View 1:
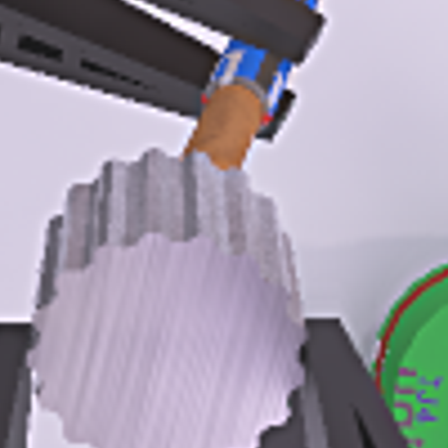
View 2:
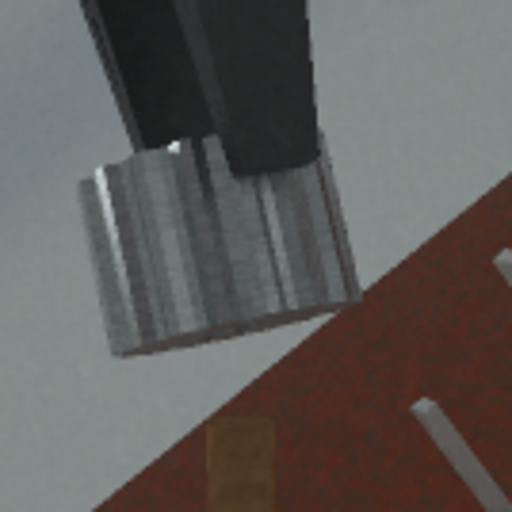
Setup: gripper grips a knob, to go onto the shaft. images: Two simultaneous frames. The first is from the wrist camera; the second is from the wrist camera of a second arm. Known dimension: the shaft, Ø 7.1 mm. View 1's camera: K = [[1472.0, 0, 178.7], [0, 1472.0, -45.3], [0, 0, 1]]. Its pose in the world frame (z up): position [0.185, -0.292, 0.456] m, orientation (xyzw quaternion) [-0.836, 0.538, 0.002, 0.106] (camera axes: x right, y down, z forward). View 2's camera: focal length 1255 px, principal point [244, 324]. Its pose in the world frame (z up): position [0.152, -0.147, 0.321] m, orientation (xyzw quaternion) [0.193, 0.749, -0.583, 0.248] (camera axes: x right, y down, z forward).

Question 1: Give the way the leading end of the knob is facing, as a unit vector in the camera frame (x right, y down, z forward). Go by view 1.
[-0.01, -0.31, 0.95]
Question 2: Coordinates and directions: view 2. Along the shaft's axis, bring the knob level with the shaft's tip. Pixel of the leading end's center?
[239, 422]
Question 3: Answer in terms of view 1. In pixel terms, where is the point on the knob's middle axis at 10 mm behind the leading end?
[167, 312]
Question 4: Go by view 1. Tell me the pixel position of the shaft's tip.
[189, 209]
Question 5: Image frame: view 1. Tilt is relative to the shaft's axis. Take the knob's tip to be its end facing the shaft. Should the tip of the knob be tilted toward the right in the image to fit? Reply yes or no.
yes
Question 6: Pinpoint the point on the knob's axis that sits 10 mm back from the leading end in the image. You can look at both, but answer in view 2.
[216, 238]
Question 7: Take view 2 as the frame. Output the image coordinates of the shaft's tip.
[239, 422]
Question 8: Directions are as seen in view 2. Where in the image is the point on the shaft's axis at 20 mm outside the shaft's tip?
[236, 235]
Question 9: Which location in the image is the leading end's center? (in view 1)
[166, 262]
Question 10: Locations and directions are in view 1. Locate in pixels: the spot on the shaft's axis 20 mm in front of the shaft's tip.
[139, 321]
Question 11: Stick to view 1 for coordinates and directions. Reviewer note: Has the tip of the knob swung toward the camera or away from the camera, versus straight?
The tip has swung 13° away from the camera.
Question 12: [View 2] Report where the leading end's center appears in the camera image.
[237, 329]
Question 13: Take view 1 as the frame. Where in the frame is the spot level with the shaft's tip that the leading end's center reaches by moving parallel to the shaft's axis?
[190, 209]
